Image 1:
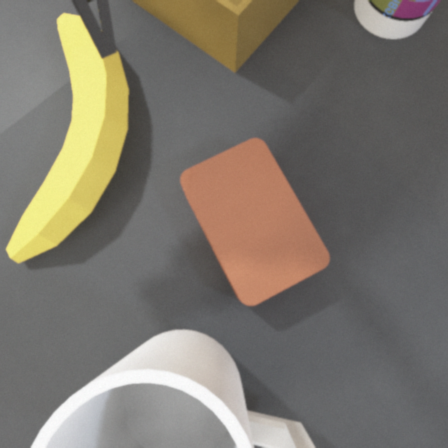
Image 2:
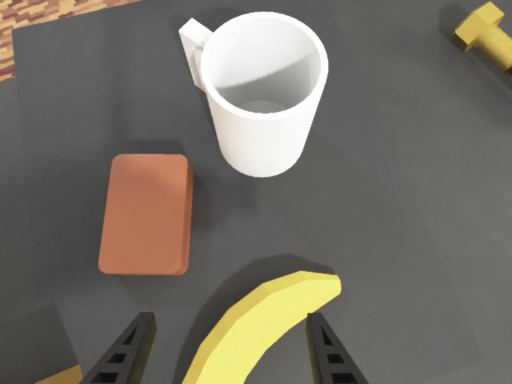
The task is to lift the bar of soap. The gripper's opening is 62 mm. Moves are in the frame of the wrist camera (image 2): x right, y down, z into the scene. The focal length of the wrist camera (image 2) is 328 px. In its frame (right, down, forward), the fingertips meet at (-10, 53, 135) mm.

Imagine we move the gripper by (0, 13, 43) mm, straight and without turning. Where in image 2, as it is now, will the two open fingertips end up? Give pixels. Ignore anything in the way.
(179, 312) and (293, 313)

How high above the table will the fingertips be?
50 mm

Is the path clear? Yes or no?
Yes

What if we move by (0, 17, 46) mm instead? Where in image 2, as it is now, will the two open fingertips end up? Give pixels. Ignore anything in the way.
(181, 318) and (293, 318)

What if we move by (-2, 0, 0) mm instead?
(151, 320) and (301, 320)
